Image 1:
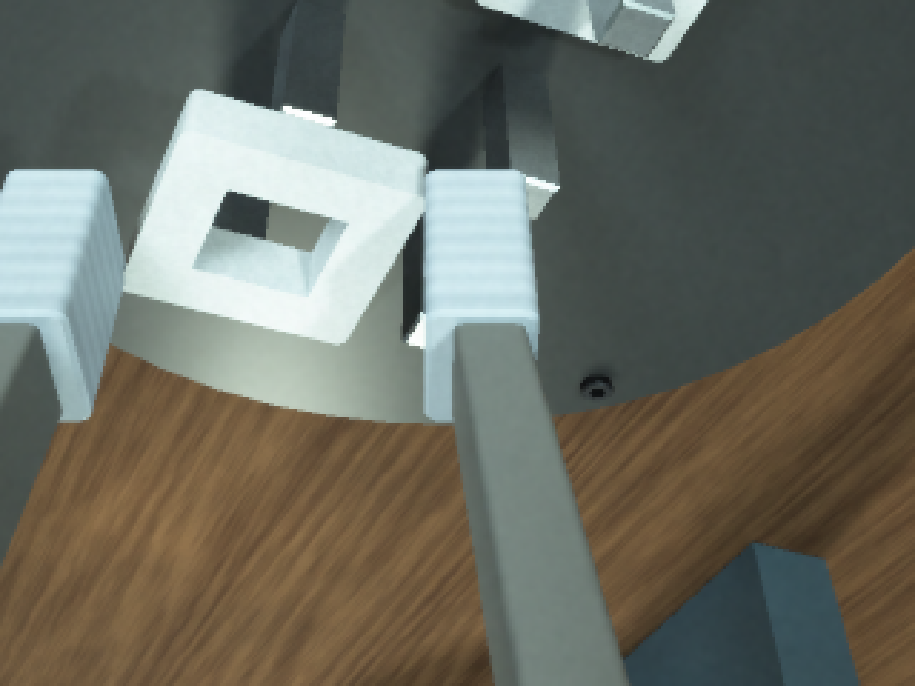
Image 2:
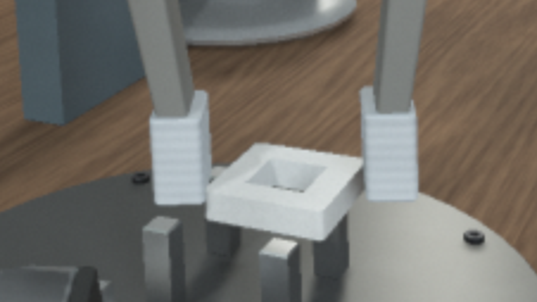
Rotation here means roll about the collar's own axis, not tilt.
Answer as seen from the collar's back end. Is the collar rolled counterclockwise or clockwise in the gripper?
clockwise
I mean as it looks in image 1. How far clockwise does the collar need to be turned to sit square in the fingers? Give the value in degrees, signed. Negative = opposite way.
-22.1
